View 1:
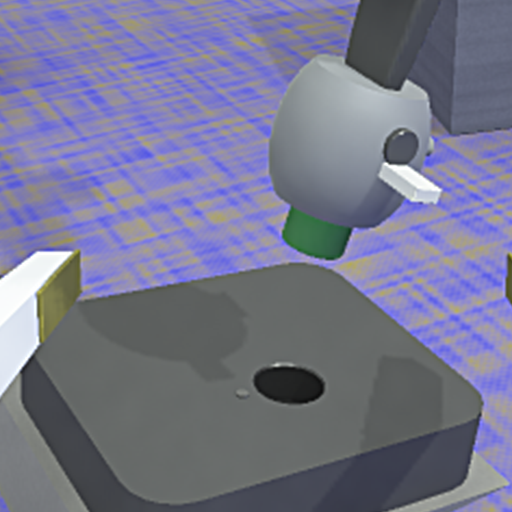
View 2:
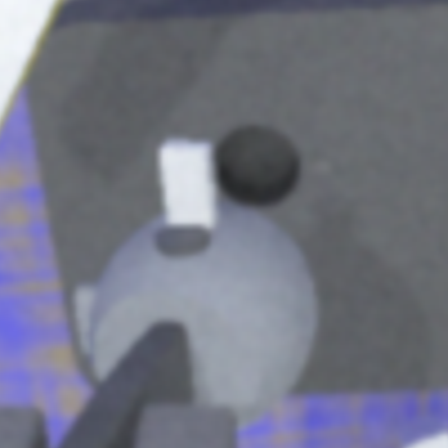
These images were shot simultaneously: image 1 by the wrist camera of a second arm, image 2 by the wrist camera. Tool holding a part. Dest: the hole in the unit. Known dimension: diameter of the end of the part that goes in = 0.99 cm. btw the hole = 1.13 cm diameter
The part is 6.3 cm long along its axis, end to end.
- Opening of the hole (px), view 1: x=289, y=383
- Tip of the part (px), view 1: x=311, y=245
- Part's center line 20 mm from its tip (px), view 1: x=355, y=122
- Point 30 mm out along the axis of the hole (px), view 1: x=310, y=217
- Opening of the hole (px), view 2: x=256, y=168
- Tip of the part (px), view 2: x=248, y=248
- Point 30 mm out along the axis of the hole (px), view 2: x=246, y=278
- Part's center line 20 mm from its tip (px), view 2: x=196, y=333
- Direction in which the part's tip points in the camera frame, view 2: [0.22, -0.53, 0.82]
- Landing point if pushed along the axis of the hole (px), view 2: x=256, y=156
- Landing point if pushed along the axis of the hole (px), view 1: x=293, y=388

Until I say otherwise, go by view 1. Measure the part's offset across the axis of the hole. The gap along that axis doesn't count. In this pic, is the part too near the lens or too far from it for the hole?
Too near

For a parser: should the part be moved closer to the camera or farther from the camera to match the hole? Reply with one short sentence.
It should be moved farther from the camera.

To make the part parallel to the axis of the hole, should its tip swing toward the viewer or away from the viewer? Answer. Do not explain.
Away

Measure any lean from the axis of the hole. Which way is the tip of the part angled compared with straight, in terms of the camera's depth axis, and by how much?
Toward the camera, 6°

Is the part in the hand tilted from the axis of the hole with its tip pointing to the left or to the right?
Left

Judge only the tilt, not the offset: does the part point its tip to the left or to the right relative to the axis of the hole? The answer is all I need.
Left
